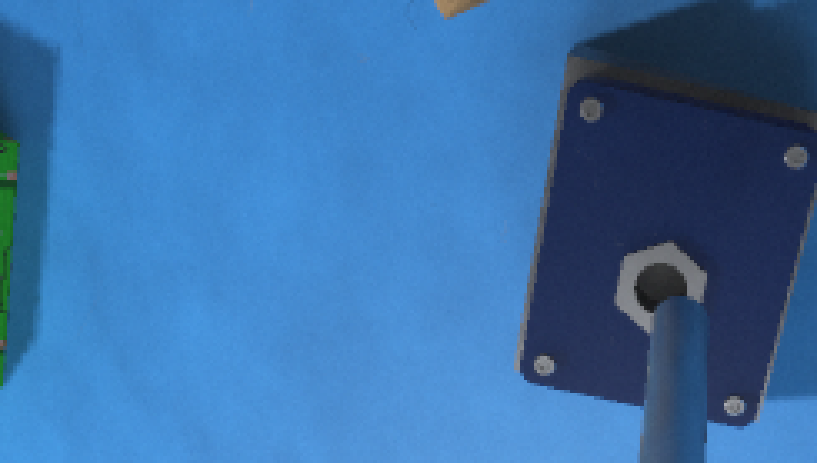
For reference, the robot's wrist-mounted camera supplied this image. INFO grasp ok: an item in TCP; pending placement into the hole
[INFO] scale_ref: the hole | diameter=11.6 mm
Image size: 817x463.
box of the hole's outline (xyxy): [634, 263, 687, 314]
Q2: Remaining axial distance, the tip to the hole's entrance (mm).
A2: Hard to tell from nearly end-on: about 23 to 51 mm. A side view would settle it.
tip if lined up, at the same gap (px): (655, 326)
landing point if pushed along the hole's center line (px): (682, 284)
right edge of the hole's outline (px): (687, 289)
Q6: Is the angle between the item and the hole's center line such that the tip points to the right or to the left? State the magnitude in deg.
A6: right, 0.6°
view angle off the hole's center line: 13.8°
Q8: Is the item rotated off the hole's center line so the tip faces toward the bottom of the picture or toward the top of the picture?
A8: up
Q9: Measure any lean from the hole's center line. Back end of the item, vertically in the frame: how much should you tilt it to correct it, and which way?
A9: 12.9°, up
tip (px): (680, 321)
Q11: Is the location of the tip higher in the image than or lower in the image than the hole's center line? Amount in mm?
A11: higher, 1.1 mm
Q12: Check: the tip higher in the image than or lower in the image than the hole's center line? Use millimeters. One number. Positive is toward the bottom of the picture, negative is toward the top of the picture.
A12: -1.1
